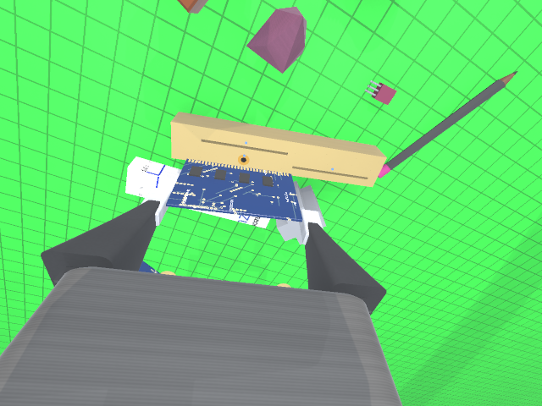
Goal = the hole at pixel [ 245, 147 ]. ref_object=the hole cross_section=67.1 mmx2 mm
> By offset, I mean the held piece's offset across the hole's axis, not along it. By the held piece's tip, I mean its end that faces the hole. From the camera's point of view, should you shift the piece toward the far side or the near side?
The far side
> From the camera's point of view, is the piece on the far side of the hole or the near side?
The near side
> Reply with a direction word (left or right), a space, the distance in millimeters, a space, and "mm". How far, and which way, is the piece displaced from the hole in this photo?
left 3 mm
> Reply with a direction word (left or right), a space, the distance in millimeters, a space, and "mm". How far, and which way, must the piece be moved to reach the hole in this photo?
right 3 mm
